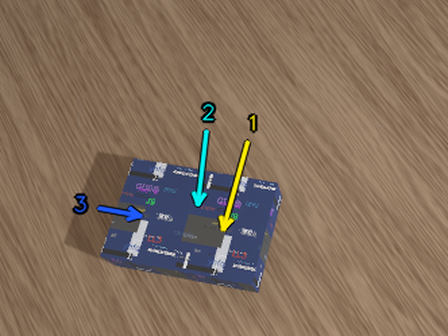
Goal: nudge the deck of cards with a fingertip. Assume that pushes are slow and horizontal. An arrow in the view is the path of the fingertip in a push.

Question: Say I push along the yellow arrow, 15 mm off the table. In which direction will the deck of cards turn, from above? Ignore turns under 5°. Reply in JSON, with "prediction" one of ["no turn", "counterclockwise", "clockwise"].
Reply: {"prediction": "clockwise"}
